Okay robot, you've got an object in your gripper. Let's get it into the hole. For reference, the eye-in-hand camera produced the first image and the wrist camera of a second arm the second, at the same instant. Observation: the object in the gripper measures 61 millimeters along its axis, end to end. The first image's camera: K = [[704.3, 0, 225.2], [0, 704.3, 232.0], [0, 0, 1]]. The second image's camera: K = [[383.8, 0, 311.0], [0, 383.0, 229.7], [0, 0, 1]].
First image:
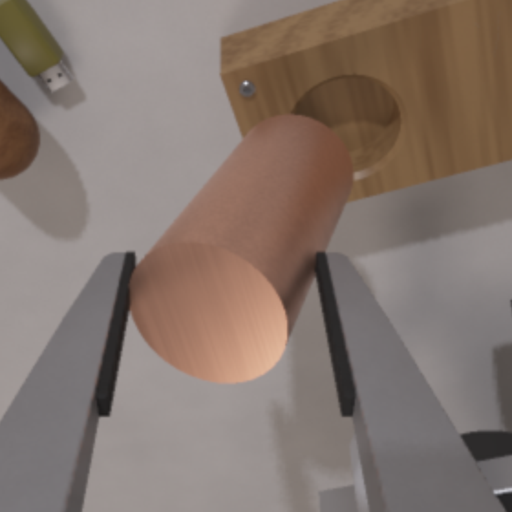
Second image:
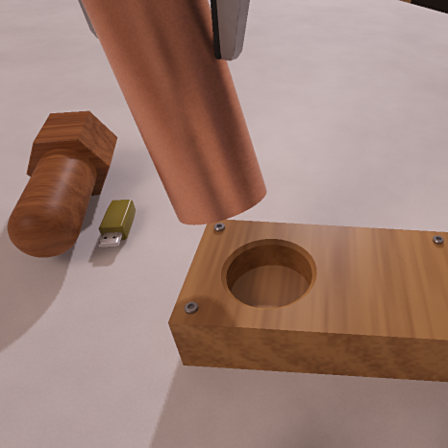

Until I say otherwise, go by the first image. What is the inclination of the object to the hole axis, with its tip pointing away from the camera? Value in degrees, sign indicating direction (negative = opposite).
12
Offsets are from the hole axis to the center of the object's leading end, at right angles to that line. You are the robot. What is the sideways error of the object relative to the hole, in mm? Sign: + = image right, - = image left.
-15.0 mm
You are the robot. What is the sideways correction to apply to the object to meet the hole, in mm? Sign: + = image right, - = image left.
+15.0 mm
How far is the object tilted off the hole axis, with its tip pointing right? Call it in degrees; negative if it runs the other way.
16
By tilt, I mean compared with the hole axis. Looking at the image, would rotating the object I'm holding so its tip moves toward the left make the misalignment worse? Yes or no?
No
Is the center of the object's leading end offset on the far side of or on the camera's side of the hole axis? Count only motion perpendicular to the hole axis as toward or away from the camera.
Camera's side
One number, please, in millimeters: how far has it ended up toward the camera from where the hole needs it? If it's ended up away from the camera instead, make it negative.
+5.8 mm
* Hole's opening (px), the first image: (346, 130)
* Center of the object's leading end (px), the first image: (293, 171)
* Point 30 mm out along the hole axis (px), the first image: (364, 194)
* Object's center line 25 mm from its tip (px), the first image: (264, 219)
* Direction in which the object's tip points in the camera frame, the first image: [0.33, -0.47, 0.82]
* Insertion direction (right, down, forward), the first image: [0.00, -0.61, 0.79]
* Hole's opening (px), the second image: (269, 270)
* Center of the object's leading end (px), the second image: (222, 202)
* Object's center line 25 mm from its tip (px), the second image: (193, 123)
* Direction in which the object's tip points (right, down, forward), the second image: [0.23, 0.86, 0.45]
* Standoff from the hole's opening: 23.0 mm
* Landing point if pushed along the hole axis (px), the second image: (230, 254)
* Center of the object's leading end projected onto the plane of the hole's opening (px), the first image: (287, 124)
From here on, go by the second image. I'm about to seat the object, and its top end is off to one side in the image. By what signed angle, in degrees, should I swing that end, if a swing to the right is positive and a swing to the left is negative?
12°
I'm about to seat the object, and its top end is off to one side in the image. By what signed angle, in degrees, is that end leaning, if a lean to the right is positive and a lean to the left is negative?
-12°
